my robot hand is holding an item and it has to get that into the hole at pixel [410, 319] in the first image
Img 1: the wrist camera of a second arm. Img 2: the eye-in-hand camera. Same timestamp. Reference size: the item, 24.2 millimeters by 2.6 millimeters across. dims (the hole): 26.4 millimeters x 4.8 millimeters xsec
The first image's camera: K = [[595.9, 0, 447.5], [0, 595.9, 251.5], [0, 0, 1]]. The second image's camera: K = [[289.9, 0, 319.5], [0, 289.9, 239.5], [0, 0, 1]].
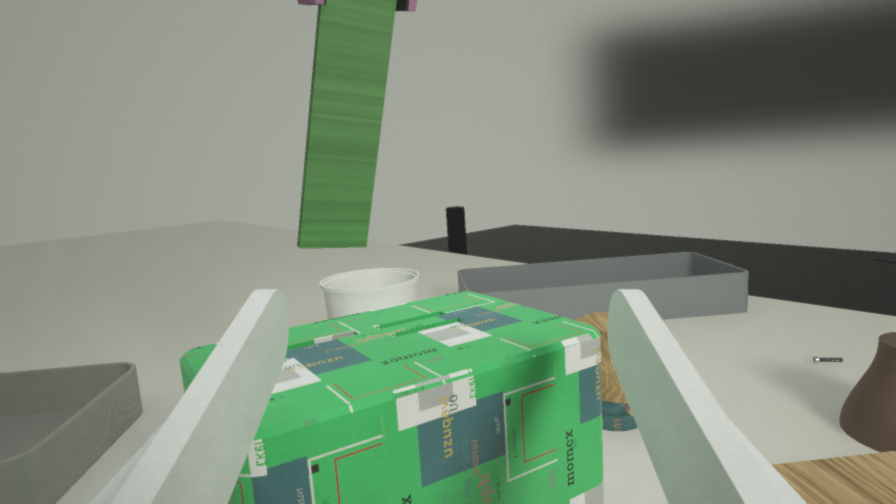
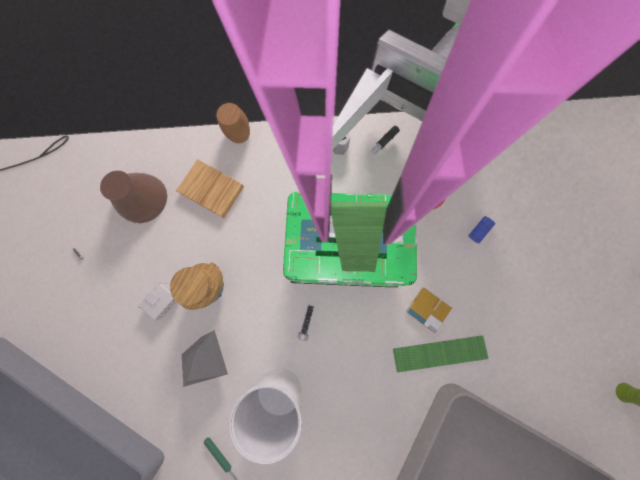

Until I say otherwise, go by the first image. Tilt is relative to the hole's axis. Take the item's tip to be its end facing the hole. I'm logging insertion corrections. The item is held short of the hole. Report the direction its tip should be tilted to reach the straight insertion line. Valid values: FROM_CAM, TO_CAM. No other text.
TO_CAM
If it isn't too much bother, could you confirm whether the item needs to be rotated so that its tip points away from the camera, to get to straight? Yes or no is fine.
No
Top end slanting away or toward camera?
toward
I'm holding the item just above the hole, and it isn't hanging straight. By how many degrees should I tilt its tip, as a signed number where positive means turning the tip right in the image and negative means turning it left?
11°
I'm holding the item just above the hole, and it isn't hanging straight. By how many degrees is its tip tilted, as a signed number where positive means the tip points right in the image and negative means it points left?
-11°
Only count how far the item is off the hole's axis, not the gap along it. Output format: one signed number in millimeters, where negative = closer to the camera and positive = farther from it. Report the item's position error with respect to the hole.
5.0
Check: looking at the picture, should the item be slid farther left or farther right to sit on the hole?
Farther right
